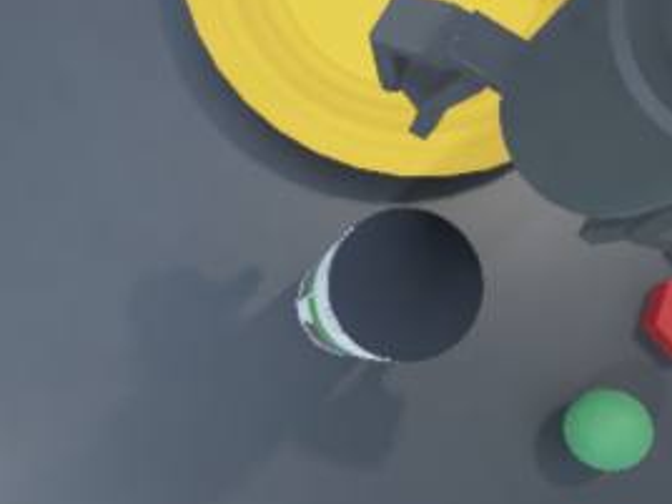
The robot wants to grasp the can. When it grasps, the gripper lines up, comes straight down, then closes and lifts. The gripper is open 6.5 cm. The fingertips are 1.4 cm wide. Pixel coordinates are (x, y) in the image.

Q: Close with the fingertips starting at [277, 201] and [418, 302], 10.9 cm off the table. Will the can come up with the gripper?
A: No
